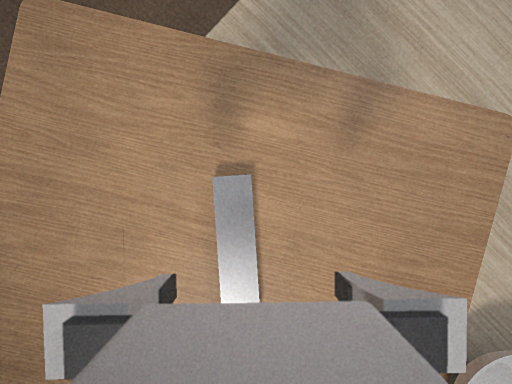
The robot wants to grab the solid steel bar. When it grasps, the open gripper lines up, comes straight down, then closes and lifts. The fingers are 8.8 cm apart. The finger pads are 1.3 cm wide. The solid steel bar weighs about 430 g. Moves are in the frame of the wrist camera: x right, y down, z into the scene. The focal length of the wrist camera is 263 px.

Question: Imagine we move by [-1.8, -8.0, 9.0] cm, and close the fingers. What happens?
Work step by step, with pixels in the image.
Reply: Open fingertips: [187, 161] and [285, 160]
Their height above the table: 0.5 cm
Way in: clear.
Between the pads: nothing. They close 0.6 cm to the side of it.
Answer: The fingers miss it, and close on air.

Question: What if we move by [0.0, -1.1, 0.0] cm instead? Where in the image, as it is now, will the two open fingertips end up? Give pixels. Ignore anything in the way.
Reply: [176, 264] and [334, 262]

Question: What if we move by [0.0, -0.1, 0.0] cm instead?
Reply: [176, 283] and [333, 281]

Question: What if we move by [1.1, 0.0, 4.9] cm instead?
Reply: [211, 261] and [328, 260]

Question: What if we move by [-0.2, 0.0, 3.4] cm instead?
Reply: [188, 267] and [316, 265]
